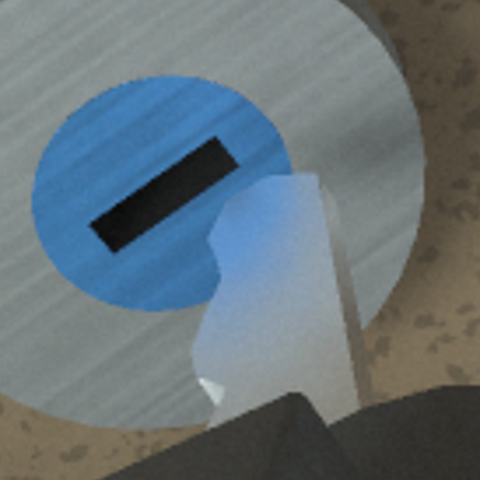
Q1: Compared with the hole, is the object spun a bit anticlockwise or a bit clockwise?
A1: clockwise
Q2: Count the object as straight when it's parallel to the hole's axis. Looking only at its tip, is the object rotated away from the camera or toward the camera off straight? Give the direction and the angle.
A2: Away from the camera, 3°
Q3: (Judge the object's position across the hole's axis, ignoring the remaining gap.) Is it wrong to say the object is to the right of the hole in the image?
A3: No
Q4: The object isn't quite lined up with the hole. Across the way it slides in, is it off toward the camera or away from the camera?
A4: toward
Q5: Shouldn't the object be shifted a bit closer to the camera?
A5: No
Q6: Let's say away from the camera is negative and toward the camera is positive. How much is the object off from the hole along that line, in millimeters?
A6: +1 mm
